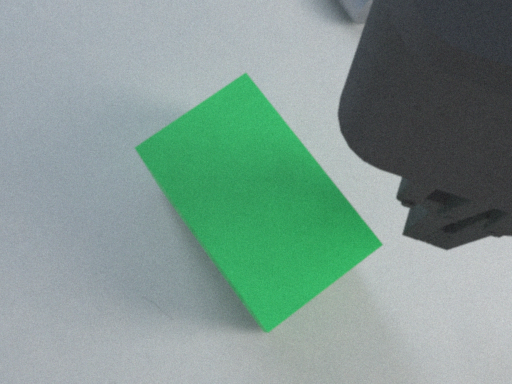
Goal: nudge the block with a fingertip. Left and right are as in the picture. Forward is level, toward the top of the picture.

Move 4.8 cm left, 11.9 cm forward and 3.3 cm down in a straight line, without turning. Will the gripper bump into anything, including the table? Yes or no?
No
